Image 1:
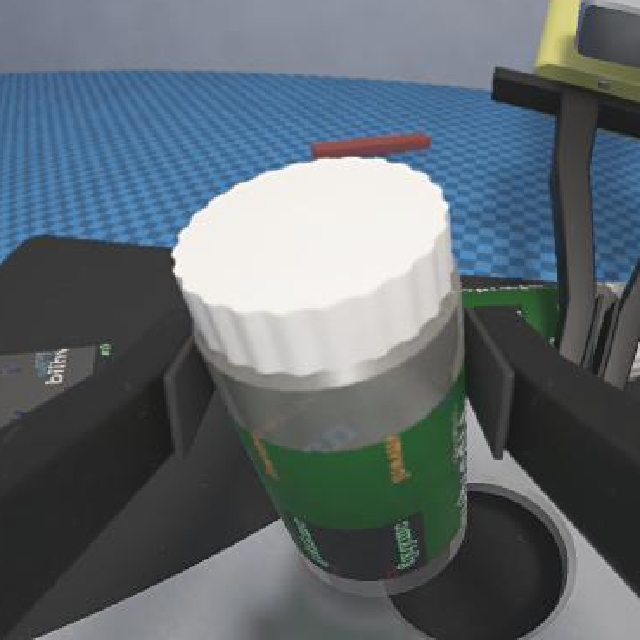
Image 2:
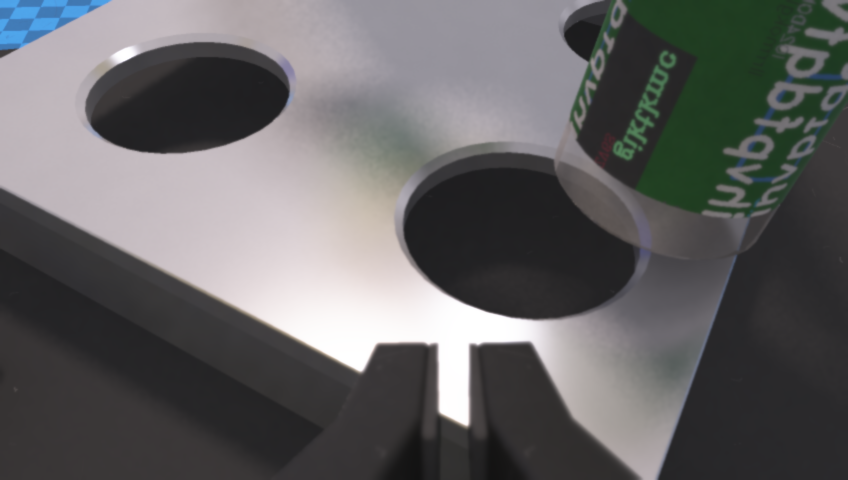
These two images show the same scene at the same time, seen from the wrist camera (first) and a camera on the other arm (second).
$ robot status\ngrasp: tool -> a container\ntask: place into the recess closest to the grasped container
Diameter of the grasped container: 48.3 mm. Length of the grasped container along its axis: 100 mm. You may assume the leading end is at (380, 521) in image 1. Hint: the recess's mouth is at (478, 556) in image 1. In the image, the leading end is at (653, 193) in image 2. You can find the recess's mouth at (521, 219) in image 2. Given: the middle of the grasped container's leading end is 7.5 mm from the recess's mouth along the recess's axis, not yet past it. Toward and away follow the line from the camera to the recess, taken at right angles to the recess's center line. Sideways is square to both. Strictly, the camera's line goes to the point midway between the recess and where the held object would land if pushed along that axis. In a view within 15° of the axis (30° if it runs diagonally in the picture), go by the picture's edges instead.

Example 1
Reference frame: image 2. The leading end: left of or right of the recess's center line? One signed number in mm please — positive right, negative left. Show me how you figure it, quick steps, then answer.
Leading end at (653, 193), recess at (521, 219)
Gap along the axis ≈ 7.5 mm
Pushed straight in, it lands at (644, 217)
Its miss has a component of 117.9 px right
Scale that way ≈ 4.33 px/mm
Offset = 117.9 / 4.33 = 27.2 mm
Answer: 27.2

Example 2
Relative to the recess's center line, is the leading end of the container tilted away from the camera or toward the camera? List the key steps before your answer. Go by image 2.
If it were straight, the container would be seen about 52° from end-on
It's seen about 59° from end-on
Its top leans 59 - 52 = 7° away from the camera, so its leading end points toward the camera
Answer: toward

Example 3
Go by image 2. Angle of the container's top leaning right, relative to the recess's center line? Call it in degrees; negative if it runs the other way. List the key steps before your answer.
Leading end at (653, 193)
30 mm back along its center line: (711, 77)
If it were straight, that would be at (692, 81)
The difference has a component of 18.2 px right
At about 5.18 px/mm, that's 18.2 / 5.18 = 3.5 mm
Its top leans asin(3.5 / 30) = 7° that way, so its leading end points left
Answer: 7

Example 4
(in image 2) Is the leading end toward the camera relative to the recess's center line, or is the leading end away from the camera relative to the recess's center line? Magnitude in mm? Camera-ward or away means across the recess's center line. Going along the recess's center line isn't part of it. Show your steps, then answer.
Image 2: leading end at (653, 193), recess at (521, 219)
Image 1: leading end at (380, 521), recess at (478, 556)
Let g be the gap along the axis, d the offset away from image 2's camera, and s the offset to the right in image 2
s ≈ 27.3 mm
In image 2 it looks 11.3 mm out along the axis: 0.73 g + 0.68 d - 0.07 s = 11.3
In image 1 it looks -1.0 mm out along the axis: 0.47 g - 0.86 d + 0.2 s = -1.0
Solving: g = 7.4 mm, d = 11.5 mm
Answer: 11.5 mm away
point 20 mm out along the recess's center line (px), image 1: (492, 523)
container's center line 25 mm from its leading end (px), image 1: (369, 475)
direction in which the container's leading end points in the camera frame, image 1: [0.20, 0.83, 0.52]
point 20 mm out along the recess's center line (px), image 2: (534, 152)
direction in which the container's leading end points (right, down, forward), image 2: [-0.19, 0.74, 0.64]
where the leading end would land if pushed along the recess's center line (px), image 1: (379, 533)
